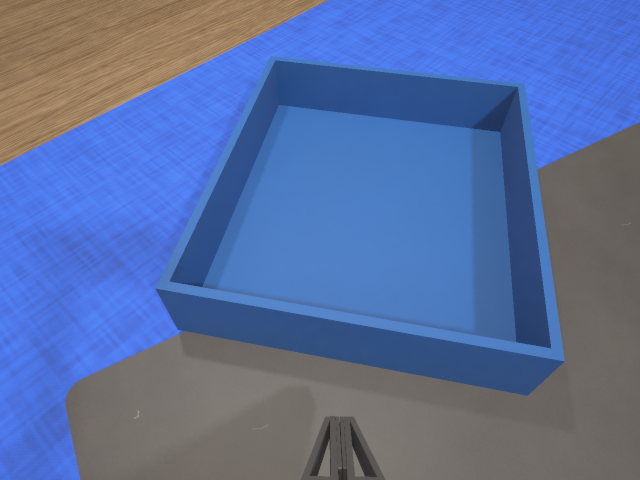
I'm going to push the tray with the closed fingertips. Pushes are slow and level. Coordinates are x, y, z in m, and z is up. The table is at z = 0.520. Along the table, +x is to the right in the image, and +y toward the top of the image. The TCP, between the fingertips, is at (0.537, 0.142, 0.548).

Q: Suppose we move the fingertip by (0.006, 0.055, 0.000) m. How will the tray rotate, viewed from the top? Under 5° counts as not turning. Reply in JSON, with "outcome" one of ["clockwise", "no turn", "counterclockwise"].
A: {"outcome": "no turn"}

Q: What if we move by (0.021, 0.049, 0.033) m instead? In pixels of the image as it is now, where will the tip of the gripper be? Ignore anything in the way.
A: (402, 245)

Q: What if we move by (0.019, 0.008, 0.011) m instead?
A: (400, 388)

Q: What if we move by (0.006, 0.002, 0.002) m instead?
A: (356, 418)

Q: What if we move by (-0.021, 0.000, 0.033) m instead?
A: (267, 389)
